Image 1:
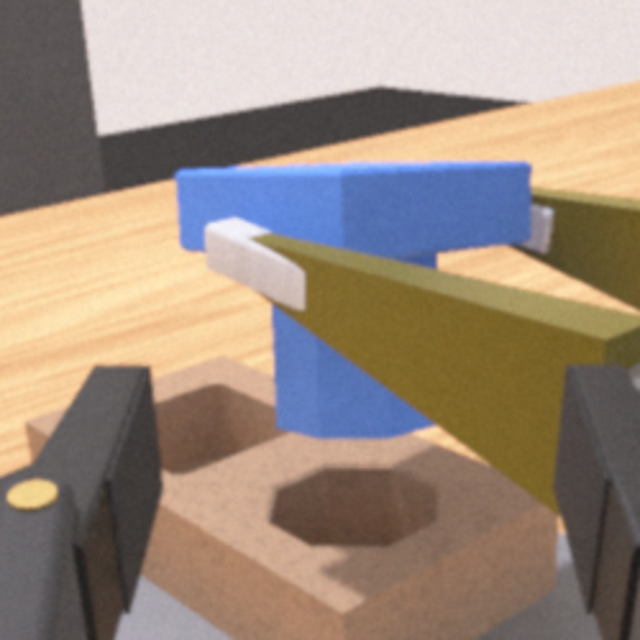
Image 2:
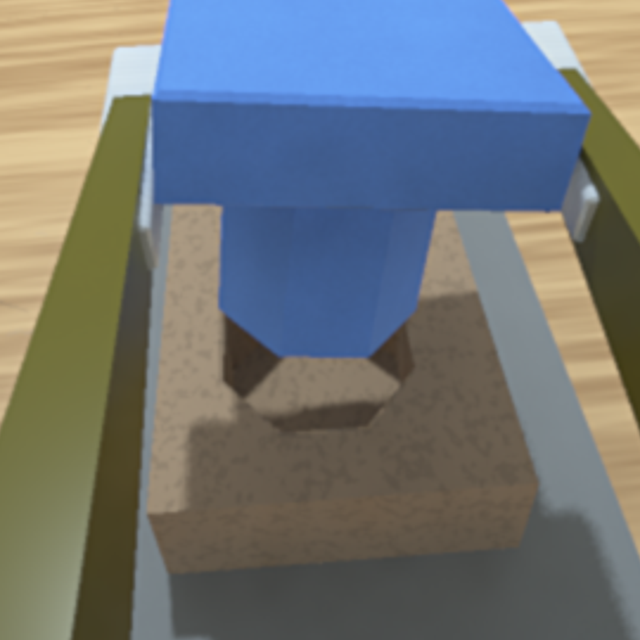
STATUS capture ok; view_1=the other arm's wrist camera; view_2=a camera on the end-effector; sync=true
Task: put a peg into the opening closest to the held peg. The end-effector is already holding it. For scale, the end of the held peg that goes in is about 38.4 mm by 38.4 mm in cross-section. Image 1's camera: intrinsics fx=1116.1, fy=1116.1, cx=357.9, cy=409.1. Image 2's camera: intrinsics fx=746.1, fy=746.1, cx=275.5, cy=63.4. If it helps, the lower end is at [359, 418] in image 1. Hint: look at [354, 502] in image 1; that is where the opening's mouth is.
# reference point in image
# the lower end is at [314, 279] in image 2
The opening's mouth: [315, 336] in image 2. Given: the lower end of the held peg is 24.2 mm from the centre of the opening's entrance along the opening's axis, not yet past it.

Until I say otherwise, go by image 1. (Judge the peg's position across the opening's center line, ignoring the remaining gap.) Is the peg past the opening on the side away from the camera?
No
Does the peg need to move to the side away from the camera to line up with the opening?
Yes
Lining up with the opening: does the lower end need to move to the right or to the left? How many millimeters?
left, 2.1 mm
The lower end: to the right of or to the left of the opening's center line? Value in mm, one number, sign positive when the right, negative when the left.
2.1
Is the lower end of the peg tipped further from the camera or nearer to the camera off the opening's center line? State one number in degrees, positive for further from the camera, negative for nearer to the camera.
-10.6
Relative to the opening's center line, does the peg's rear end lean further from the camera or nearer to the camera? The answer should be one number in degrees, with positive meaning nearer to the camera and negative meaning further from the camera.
-10.6
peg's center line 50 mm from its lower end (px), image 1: [353, 209]
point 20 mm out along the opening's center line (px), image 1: [351, 430]
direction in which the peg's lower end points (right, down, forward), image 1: [0.03, 0.97, 0.23]
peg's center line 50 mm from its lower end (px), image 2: [340, 61]
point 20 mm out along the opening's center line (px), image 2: [312, 280]
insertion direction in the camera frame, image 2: [0.06, 0.80, 0.59]
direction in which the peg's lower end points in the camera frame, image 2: [-0.07, 0.88, 0.47]
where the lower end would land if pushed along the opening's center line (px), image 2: [316, 348]
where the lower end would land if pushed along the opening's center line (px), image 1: [362, 506]
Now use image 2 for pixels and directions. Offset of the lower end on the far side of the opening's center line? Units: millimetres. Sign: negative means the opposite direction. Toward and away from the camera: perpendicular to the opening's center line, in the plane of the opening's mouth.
-3.0
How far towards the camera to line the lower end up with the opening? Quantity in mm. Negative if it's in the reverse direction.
-3.0
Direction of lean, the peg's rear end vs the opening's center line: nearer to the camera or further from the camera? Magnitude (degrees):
further, 8.0°
